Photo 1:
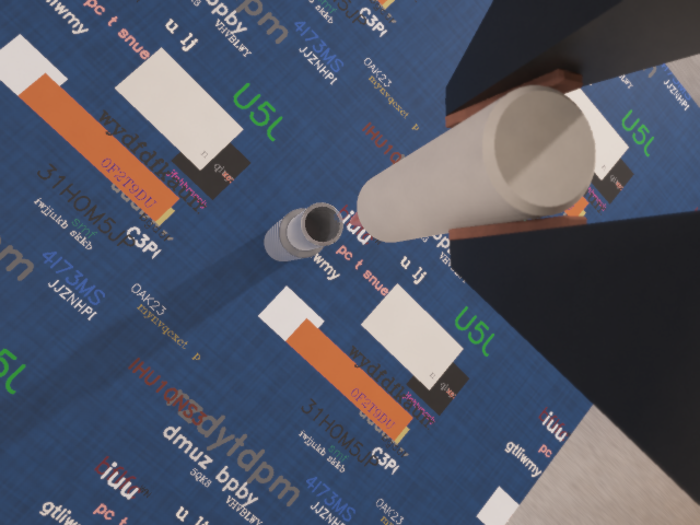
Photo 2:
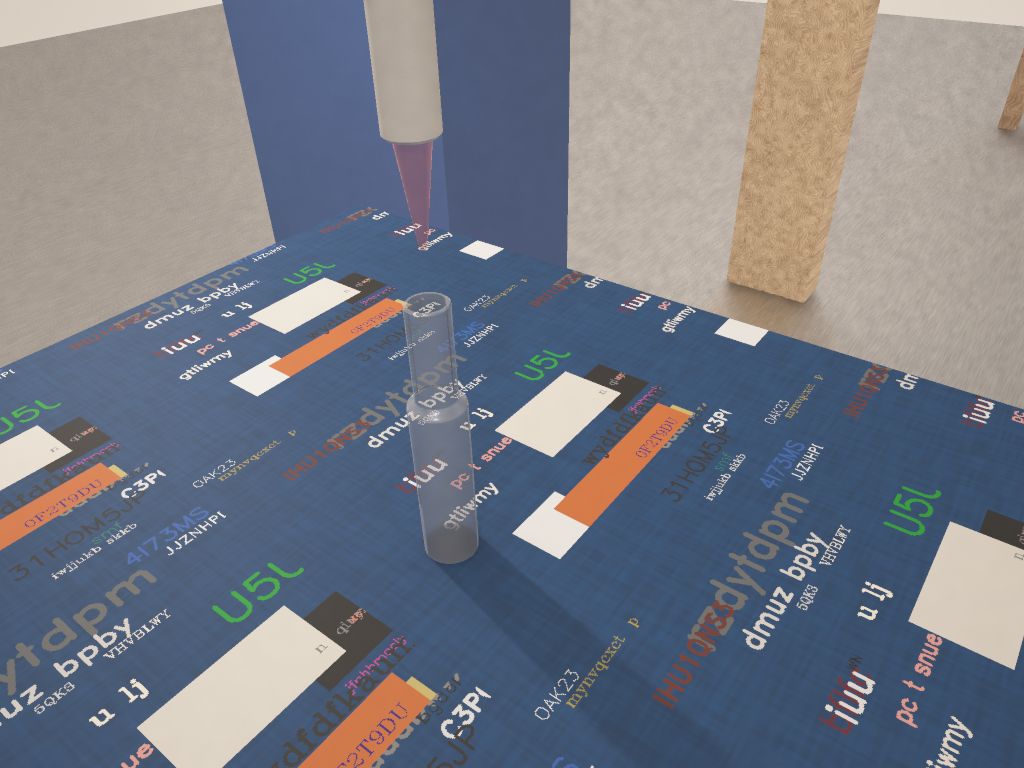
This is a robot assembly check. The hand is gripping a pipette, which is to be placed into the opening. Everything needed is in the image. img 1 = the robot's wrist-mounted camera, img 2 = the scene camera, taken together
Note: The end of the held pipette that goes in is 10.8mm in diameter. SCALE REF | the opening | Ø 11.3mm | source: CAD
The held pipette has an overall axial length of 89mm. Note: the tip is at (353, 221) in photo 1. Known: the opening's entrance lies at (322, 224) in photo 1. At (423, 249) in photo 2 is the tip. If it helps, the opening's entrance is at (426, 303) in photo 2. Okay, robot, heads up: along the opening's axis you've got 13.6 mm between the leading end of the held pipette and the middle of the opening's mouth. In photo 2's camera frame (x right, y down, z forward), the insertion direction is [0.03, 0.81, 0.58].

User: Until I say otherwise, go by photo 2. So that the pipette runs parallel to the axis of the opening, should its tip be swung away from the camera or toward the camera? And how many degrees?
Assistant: 0 degrees
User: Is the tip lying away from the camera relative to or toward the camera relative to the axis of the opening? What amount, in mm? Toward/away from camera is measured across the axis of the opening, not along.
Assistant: away, 6.3 mm
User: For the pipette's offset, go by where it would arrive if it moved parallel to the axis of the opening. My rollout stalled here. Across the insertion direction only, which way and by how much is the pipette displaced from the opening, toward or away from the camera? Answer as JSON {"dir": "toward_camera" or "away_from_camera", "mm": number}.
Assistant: {"dir": "away_from_camera", "mm": 6.3}
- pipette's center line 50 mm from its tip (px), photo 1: (419, 196)
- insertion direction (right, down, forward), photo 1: [-0.26, 0.02, 0.97]
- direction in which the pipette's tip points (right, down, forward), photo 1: [-0.25, 0.02, 0.97]
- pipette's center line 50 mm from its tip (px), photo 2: (404, 60)
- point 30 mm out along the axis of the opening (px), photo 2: (416, 202)
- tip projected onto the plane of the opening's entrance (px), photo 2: (427, 292)
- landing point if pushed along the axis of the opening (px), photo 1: (342, 226)
